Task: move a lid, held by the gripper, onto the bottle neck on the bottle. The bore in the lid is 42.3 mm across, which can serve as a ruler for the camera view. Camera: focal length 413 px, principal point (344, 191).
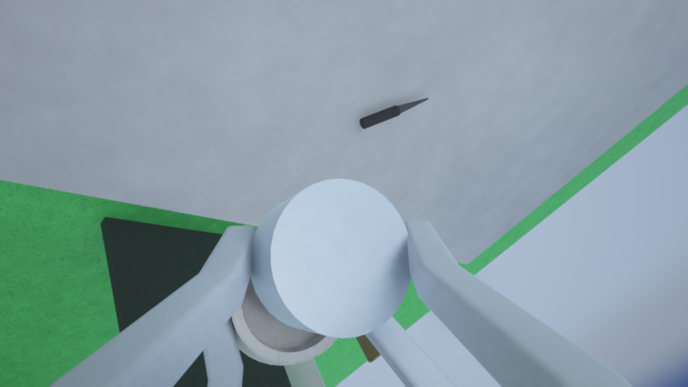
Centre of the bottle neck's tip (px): (292, 300)
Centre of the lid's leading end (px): (315, 260)
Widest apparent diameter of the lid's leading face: 135 px
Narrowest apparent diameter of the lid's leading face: 124 px
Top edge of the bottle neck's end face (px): (294, 242)
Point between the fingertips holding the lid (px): (329, 239)
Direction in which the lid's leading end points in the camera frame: [-0.44, 0.21, 0.87]
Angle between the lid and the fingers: 41°
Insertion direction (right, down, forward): [-0.23, 0.21, 0.95]
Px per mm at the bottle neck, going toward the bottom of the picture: 3.0
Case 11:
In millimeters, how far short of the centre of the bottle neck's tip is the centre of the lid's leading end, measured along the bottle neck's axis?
Unclear when looking along the axis: about 0 to 14 mm. A look from the side would help.
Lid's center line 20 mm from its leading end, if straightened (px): (326, 256)
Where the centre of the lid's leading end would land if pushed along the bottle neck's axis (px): (313, 260)
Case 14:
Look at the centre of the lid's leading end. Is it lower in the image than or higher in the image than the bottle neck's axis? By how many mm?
Higher, 13.4 mm
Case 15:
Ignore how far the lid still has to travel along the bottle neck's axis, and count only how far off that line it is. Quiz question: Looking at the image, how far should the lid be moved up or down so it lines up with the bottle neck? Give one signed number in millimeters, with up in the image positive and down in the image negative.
-13.4 mm
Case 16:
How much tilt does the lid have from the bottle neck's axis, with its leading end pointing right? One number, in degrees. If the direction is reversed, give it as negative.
-13
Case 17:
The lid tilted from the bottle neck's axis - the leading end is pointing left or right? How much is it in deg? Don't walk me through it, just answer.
Left, 13°
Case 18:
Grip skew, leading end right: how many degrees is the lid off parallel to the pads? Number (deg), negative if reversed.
-24
